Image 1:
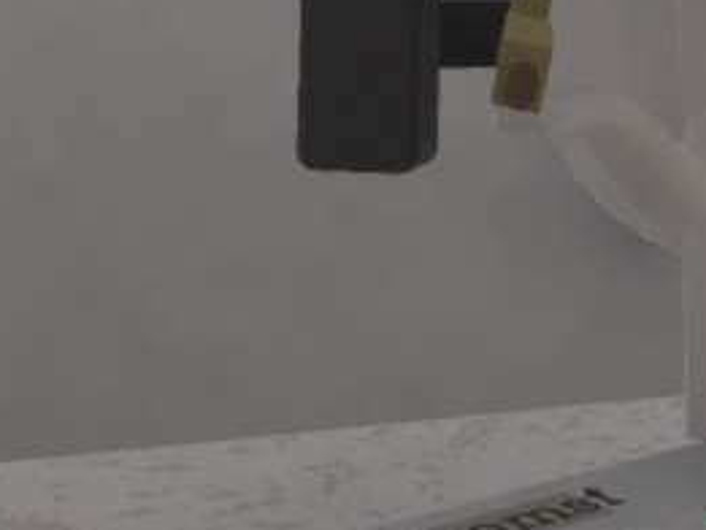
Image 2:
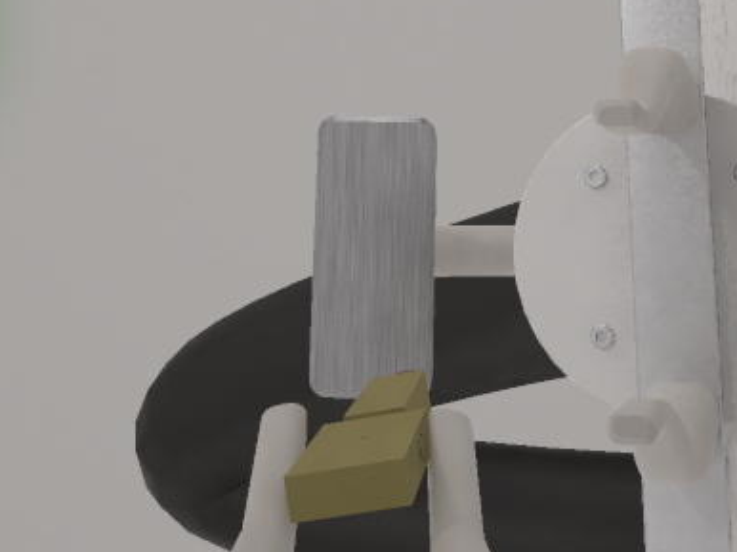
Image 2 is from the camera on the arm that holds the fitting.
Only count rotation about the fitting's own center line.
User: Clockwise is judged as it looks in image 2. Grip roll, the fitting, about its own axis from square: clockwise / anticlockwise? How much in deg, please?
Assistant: 12 degrees anticlockwise
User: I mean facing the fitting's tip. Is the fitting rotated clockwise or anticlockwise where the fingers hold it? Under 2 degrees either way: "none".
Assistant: Clockwise
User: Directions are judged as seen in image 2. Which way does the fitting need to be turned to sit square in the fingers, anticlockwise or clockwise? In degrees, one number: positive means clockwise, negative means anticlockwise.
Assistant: 12
